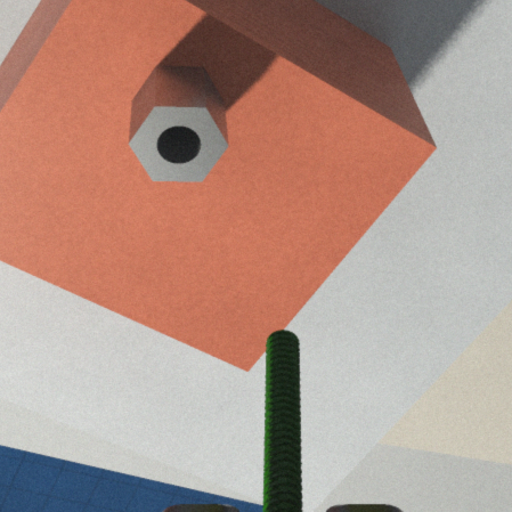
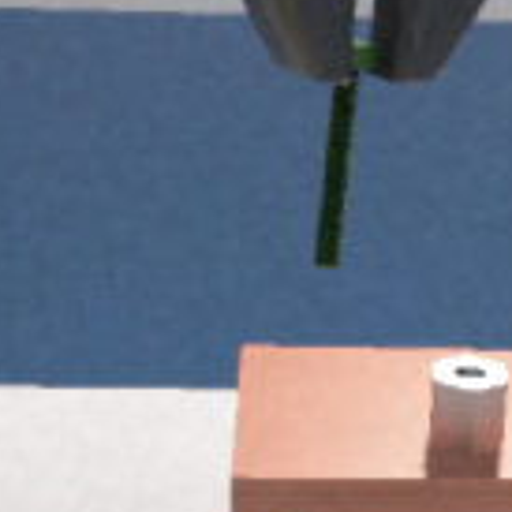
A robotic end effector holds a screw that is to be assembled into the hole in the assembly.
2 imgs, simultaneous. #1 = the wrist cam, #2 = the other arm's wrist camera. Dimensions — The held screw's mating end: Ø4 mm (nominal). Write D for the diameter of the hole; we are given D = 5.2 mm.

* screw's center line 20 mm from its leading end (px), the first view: (282, 481)
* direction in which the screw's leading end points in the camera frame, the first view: [0.00, -0.45, 0.89]
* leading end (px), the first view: (282, 341)
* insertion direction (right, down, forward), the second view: [-0.09, 0.92, 0.38]
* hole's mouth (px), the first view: (178, 145)
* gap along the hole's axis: 12 mm
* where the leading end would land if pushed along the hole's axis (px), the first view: (273, 276)
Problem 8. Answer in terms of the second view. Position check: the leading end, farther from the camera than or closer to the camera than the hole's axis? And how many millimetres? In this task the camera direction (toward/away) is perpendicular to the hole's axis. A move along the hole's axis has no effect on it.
farther, 9 mm
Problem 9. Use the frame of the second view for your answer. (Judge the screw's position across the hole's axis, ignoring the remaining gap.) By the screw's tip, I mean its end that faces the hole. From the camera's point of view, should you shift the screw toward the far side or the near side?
The near side
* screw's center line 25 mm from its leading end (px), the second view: (344, 94)
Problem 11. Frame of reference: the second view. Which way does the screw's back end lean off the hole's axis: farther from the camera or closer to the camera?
farther
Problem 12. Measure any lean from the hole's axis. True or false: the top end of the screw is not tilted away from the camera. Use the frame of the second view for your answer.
False
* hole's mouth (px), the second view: (470, 372)
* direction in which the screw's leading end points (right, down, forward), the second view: [-0.16, 0.93, 0.32]
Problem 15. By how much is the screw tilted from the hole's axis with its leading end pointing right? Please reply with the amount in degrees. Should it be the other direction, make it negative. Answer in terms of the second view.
-4
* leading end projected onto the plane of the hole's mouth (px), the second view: (323, 342)
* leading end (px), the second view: (325, 264)
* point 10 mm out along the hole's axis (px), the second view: (474, 308)
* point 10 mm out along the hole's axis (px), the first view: (179, 191)
